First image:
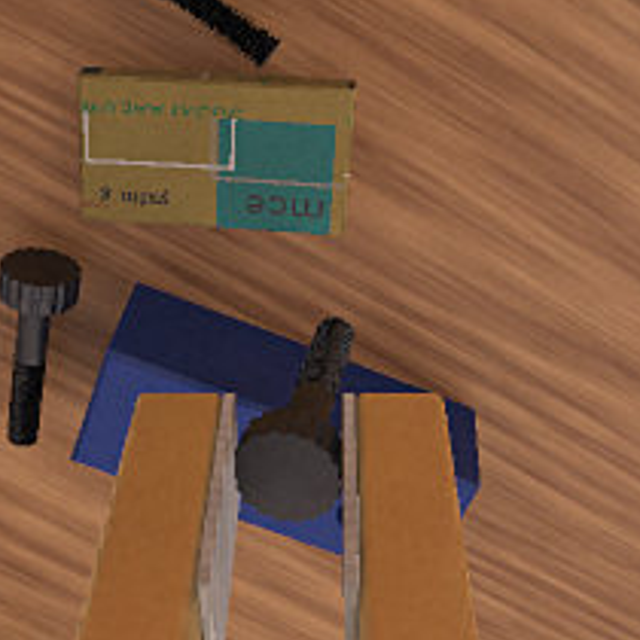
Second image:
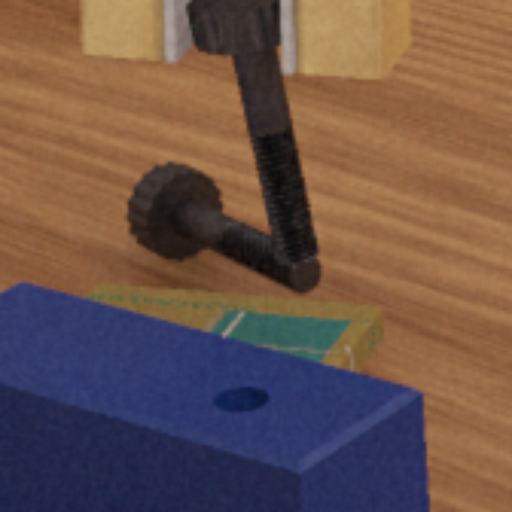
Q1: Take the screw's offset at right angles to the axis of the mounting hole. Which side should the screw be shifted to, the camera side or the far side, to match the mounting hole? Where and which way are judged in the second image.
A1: The camera side, 36 mm.

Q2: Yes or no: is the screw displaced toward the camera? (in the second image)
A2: No

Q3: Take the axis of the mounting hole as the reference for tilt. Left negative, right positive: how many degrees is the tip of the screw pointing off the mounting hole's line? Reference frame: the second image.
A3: 7°

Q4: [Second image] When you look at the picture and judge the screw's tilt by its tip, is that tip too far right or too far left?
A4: The tip is too far right.

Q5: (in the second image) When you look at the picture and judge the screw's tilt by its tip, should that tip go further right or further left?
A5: The tip should go further left.

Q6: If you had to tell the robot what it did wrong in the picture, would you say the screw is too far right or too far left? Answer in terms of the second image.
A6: I'd say it's too far right.

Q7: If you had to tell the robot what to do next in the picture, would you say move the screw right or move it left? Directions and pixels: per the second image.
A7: I'd say move it left.

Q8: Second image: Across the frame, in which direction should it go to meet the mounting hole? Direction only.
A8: left
